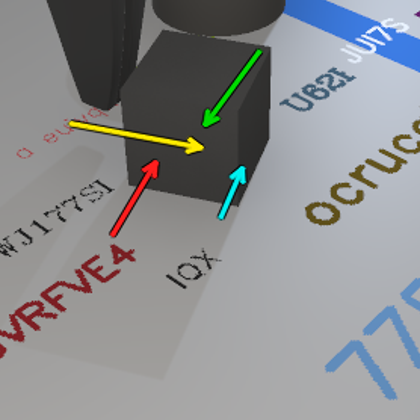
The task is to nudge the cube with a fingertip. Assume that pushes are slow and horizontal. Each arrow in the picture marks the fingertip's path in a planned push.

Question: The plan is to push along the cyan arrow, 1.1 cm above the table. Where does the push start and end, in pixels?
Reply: From (220, 217) to (242, 168)

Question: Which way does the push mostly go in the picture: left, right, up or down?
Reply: up

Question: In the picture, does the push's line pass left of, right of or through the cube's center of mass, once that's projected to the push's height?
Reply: Right of it

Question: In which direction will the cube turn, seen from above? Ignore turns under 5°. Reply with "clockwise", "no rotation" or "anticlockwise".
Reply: anticlockwise
